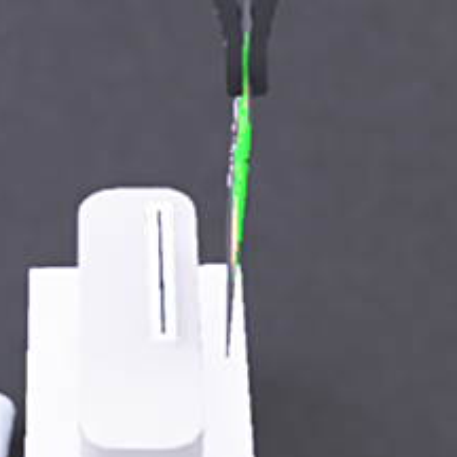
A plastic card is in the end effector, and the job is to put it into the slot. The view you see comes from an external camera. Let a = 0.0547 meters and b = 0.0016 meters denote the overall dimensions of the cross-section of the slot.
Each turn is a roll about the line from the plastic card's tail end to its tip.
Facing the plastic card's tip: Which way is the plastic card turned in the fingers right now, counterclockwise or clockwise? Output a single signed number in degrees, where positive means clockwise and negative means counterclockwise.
-0.2
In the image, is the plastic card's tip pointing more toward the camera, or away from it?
away
